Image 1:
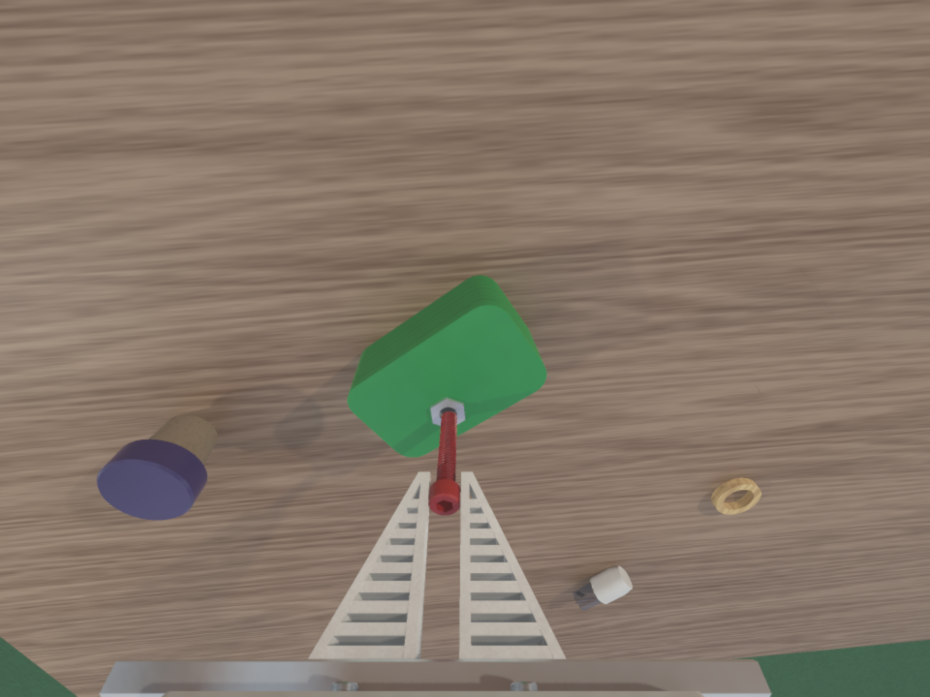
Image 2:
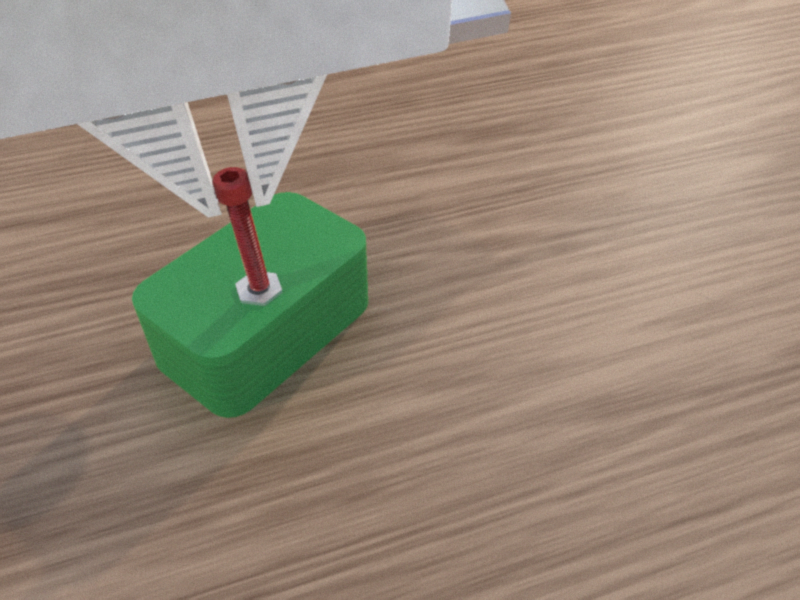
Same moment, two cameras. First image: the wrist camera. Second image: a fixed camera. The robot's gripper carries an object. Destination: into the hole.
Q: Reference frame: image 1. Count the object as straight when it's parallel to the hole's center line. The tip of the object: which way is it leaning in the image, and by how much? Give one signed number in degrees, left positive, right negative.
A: -3.3°
